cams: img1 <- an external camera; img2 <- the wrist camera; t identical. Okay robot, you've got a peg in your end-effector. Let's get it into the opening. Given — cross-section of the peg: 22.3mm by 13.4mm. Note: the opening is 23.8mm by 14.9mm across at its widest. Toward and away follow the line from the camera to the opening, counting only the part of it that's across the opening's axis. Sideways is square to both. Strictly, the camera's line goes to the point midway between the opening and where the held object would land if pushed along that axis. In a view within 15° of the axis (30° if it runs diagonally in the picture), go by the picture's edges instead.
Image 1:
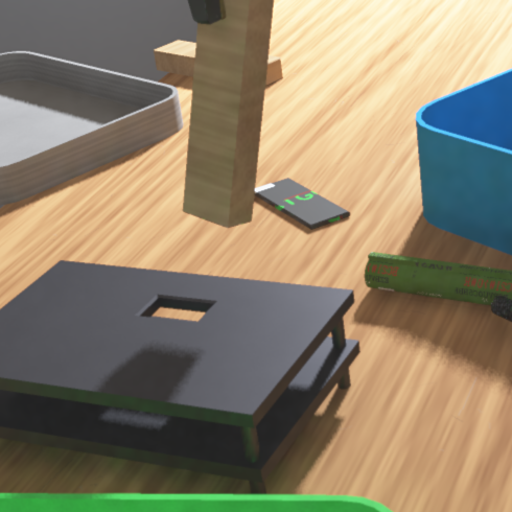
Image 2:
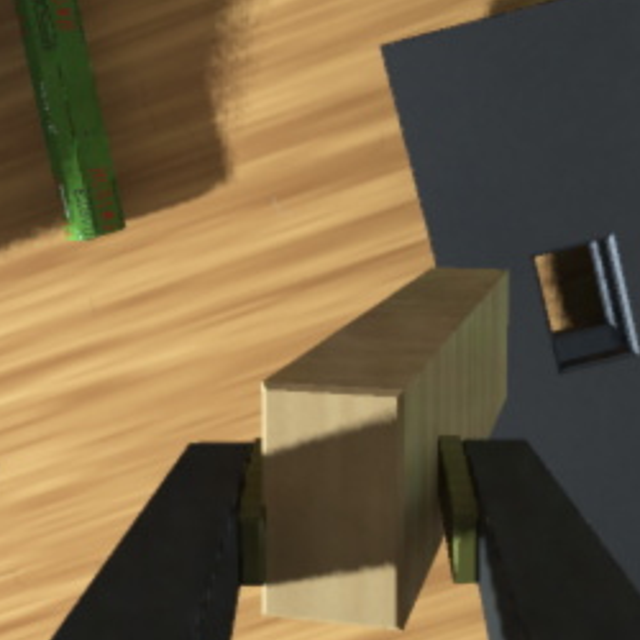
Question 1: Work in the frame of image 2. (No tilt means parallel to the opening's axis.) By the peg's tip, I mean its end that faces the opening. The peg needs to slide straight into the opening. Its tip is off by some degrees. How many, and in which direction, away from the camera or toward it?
12 degrees, away from the camera.

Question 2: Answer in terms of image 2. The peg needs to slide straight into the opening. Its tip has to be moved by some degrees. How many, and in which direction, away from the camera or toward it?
12 degrees, toward the camera.

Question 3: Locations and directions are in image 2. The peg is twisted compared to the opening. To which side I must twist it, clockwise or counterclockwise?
Counterclockwise

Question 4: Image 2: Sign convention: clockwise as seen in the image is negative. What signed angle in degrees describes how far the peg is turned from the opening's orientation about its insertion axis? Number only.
-14

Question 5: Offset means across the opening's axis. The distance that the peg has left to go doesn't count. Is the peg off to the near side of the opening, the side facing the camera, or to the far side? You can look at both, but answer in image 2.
near

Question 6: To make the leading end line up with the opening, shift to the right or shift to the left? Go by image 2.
Right
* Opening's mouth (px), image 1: [176, 308]
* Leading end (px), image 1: [216, 217]
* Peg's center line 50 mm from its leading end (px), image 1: [229, 82]
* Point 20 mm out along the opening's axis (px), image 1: [167, 259]
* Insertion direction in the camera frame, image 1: [0.11, 0.87, 0.47]
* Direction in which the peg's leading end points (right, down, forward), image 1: [-0.11, 0.92, 0.36]
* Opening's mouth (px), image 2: [585, 305]
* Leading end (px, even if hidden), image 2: [469, 331]
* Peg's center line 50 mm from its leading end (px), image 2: [417, 396]
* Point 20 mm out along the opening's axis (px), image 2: [608, 333]
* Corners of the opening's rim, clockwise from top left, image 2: [535, 258], [609, 239], [635, 352], [562, 370]
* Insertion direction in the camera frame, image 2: [0.00, -0.18, 0.98]
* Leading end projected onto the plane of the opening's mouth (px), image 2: [456, 295]
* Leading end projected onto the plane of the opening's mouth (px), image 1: [226, 279]

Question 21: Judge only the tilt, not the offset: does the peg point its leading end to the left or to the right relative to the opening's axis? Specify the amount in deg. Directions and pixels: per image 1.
Left, 14°

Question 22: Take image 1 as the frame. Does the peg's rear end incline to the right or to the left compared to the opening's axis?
Right

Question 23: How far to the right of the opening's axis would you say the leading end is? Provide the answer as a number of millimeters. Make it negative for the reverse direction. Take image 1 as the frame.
20.2

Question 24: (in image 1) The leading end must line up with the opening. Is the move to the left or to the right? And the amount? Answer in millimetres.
Left, 20.2 mm
